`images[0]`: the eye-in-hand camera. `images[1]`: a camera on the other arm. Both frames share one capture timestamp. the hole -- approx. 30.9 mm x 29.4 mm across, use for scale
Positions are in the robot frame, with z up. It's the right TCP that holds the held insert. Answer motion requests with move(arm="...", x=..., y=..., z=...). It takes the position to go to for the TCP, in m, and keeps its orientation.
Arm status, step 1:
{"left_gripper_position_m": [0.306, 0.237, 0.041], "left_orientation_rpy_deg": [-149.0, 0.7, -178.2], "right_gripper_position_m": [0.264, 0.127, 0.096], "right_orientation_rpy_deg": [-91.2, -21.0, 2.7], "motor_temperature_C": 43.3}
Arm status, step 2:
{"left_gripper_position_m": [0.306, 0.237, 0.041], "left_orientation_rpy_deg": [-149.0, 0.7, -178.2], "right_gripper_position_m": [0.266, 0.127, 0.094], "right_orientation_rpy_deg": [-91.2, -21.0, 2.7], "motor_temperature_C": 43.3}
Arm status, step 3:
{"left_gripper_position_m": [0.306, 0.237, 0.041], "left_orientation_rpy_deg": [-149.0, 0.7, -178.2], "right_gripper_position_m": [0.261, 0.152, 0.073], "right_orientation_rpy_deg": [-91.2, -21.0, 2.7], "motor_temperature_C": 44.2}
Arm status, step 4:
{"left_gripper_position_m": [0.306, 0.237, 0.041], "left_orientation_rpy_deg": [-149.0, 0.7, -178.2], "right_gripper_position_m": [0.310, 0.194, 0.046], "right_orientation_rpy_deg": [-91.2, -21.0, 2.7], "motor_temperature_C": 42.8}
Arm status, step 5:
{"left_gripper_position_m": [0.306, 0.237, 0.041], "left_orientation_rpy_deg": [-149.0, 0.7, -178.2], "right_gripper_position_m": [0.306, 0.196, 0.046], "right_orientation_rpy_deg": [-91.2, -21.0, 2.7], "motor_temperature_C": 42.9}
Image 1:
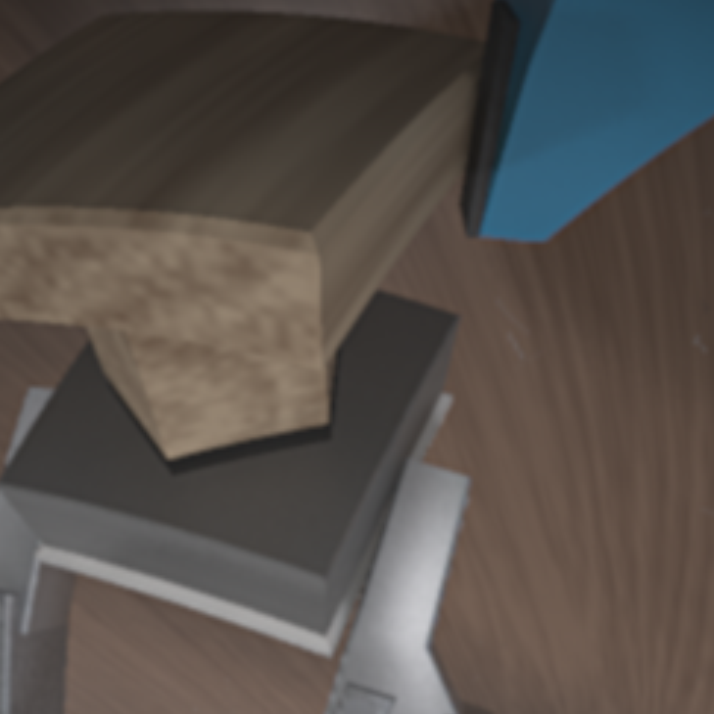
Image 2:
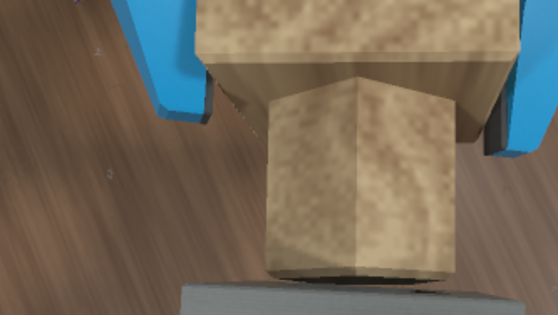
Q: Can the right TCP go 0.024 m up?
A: move(arm="right", x=0.306, y=0.196, z=0.070)

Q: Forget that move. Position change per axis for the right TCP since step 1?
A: [0.042, 0.069, -0.050]

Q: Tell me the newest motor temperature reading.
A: 42.9 C
